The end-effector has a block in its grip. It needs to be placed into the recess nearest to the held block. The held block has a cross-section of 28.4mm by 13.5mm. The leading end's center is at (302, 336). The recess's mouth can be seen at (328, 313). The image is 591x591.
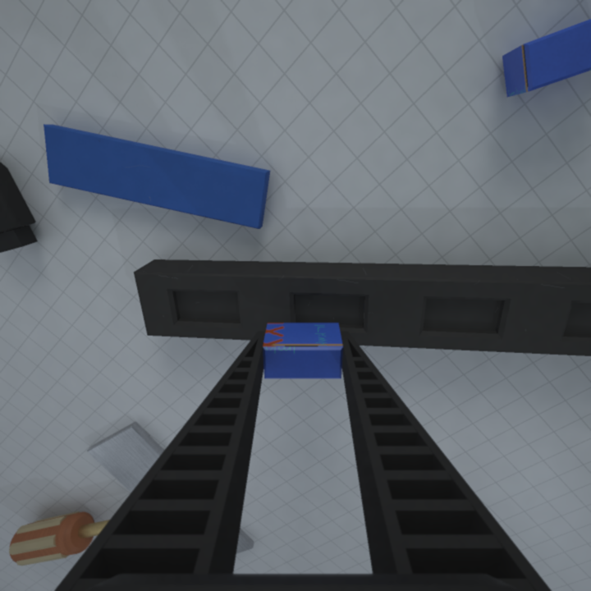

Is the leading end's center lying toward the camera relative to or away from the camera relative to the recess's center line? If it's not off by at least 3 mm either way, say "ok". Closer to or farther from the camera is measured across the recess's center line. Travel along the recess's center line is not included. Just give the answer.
Away
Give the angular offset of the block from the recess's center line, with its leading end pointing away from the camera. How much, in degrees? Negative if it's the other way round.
2
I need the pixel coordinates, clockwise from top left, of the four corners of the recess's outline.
(293, 295), (364, 297), (363, 330), (294, 327)
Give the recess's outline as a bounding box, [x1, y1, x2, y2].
[293, 295, 364, 330]
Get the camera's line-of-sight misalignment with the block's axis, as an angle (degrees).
29°
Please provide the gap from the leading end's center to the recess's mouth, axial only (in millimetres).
10 mm
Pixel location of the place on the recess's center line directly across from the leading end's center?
(326, 324)
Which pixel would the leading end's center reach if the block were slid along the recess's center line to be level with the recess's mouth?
(305, 325)
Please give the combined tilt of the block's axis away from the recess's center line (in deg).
8°
